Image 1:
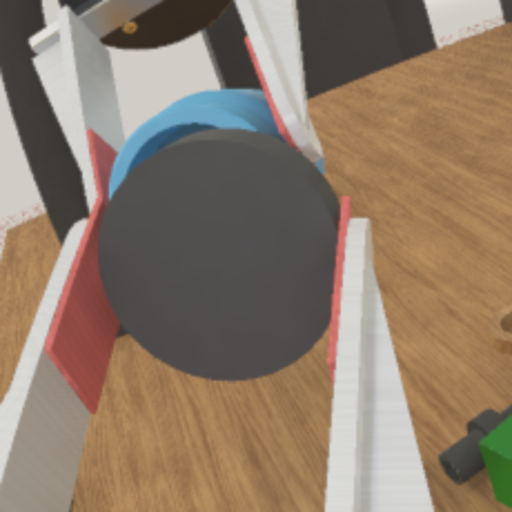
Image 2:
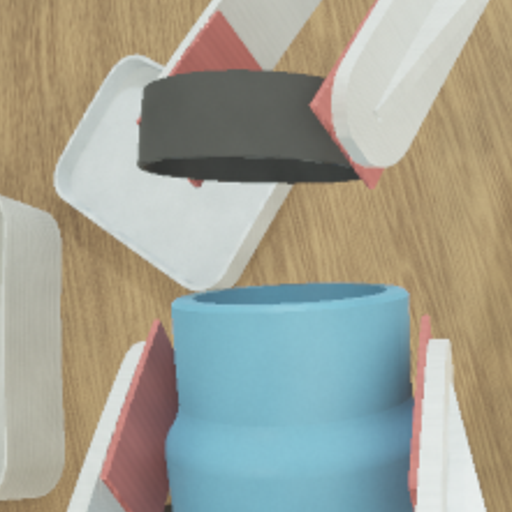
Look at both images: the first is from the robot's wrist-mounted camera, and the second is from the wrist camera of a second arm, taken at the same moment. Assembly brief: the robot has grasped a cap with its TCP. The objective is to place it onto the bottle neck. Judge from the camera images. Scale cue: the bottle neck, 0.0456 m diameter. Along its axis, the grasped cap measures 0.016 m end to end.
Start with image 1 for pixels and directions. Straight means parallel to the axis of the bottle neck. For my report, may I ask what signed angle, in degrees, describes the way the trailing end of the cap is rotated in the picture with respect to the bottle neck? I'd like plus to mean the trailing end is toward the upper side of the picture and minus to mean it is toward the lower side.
-5°
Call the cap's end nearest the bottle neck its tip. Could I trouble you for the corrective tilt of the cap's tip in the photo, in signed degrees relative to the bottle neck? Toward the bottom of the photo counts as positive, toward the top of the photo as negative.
+5°
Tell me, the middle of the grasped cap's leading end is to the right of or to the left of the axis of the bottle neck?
right
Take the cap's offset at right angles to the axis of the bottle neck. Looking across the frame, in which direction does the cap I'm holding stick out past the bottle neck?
To the right.
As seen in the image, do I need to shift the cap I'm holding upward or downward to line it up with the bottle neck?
upward
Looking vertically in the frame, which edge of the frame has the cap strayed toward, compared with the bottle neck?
The bottom edge
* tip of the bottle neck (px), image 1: (194, 199)
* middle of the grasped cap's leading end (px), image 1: (232, 243)
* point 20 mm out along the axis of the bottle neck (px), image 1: (172, 213)
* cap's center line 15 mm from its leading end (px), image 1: (217, 265)
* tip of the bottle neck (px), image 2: (289, 293)
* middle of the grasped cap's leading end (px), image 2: (254, 172)
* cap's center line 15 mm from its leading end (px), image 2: (259, 100)
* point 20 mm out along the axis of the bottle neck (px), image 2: (286, 187)
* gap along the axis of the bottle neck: 24.0 mm
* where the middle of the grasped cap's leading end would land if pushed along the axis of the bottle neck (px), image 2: (258, 288)
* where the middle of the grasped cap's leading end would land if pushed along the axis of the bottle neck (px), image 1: (252, 222)
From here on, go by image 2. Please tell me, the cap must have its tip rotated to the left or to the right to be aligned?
To the right.
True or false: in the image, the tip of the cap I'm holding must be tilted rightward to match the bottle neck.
True
